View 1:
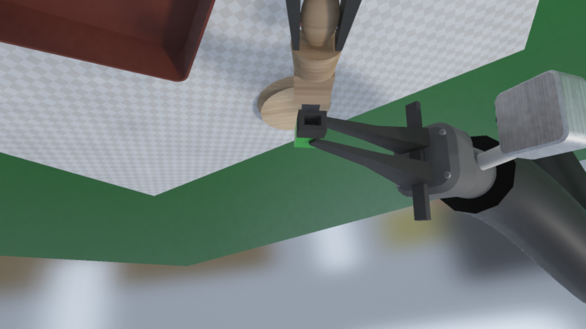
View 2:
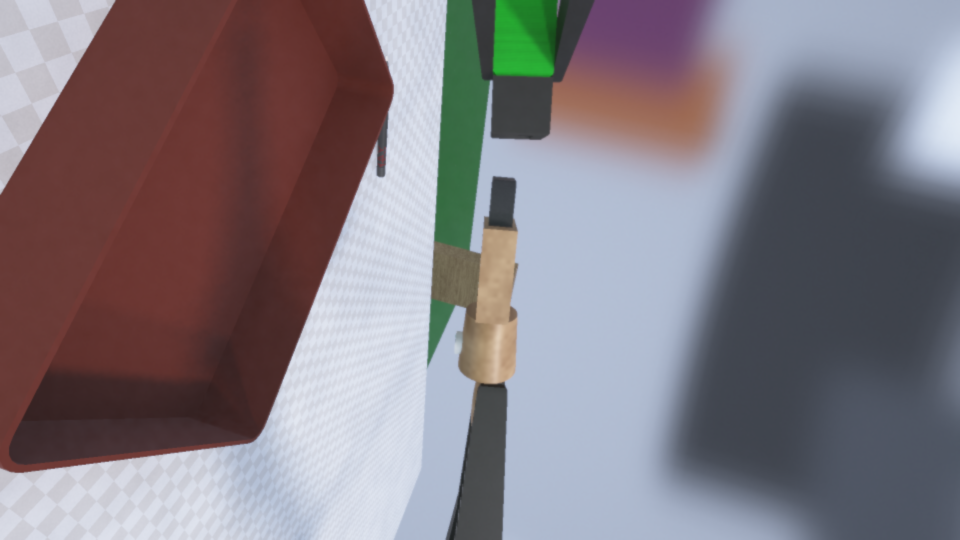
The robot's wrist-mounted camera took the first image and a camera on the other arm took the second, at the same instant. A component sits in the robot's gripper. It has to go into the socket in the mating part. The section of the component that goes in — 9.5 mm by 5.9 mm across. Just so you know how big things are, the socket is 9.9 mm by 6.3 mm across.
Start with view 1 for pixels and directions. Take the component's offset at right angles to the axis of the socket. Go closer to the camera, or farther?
Closer.
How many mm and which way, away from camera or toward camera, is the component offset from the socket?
2.0 mm away from the camera.
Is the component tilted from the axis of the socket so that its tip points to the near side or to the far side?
near side
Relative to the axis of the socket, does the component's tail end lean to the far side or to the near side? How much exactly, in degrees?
2° to the far side
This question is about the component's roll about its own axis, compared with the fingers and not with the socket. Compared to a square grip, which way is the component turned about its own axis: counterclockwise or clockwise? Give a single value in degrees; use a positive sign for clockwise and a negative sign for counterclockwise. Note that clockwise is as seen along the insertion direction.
0
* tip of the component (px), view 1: (310, 107)
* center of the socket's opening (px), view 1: (312, 120)
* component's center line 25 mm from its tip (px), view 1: (312, 82)
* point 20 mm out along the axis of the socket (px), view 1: (318, 104)
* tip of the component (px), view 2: (504, 178)
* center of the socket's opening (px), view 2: (518, 137)
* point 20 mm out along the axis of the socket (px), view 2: (514, 220)
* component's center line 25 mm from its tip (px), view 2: (495, 274)
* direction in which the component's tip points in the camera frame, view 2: [0.08, -0.96, -0.27]
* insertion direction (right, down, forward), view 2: [0.03, -0.98, -0.20]
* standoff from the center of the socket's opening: 9.9 mm
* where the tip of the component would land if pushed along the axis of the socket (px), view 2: (505, 137)
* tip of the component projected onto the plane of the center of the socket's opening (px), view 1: (308, 115)
